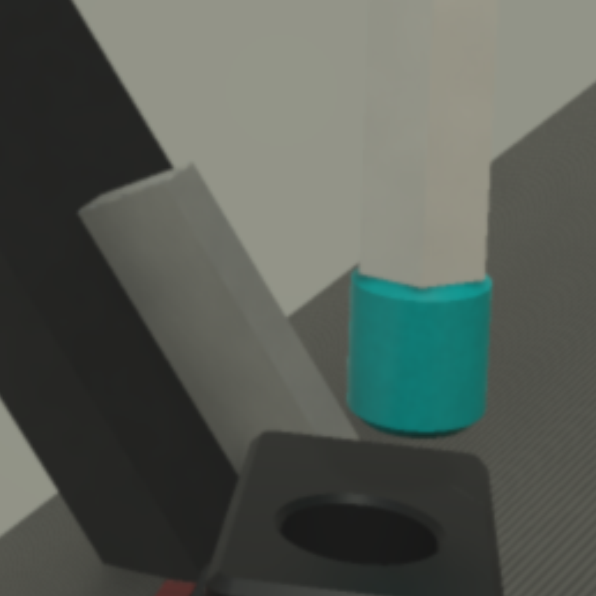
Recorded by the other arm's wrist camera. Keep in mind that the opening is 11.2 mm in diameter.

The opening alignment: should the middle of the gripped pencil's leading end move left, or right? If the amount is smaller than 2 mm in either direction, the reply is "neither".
Left

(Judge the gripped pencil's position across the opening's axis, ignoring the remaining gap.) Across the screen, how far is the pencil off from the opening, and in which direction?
3.2 mm to the right

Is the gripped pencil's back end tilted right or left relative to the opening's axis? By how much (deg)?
Left, 3.2 degrees

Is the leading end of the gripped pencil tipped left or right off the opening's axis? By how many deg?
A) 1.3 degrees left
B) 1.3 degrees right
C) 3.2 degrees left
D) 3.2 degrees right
D

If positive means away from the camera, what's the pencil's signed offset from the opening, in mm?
+7.3 mm

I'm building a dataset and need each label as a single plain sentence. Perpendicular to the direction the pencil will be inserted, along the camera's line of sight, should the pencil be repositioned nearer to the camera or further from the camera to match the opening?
It should be repositioned nearer to the camera.

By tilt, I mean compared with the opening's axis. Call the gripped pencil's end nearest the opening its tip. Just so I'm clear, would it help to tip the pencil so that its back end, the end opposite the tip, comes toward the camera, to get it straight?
No

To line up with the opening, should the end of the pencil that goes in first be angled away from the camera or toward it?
toward
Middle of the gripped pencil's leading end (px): (415, 416)
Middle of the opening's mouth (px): (360, 527)
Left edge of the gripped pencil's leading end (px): (359, 412)
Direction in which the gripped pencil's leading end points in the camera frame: [-0.02, 0.98, 0.18]
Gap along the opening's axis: 0.0061 m
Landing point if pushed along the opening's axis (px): (407, 494)
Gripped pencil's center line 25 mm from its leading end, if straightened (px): (448, 87)
